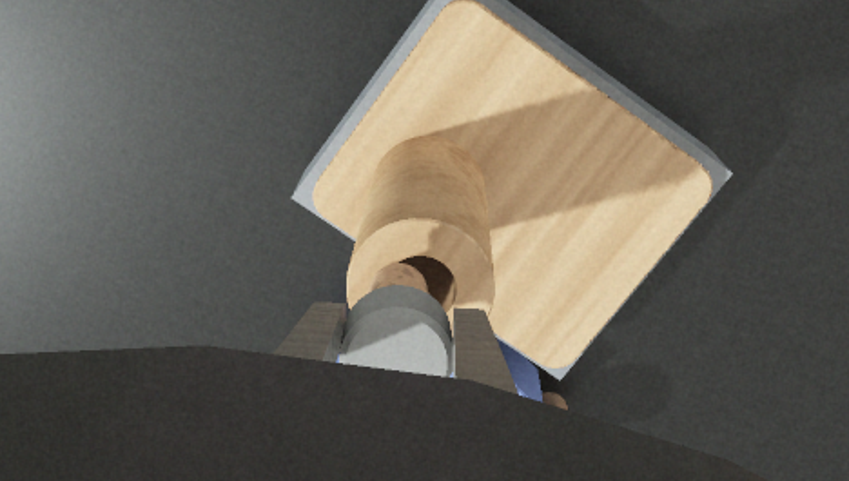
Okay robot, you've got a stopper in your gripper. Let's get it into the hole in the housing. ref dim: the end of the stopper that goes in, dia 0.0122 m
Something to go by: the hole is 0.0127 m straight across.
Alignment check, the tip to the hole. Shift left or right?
Right
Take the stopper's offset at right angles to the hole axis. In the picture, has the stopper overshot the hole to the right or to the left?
It has overshot to the left.
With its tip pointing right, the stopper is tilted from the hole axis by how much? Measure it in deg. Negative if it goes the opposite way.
-3
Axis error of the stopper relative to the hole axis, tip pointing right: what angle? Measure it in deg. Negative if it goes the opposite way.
-3
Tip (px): (398, 289)
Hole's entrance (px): (420, 289)
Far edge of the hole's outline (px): (416, 322)
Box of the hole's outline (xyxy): [384, 255, 456, 323]
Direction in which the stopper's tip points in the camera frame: [-0.03, -0.21, 0.98]
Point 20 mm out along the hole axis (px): (415, 345)
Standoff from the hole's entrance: 0.4 mm
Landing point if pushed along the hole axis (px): (398, 288)
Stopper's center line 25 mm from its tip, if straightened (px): (388, 362)
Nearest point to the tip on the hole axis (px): (420, 290)
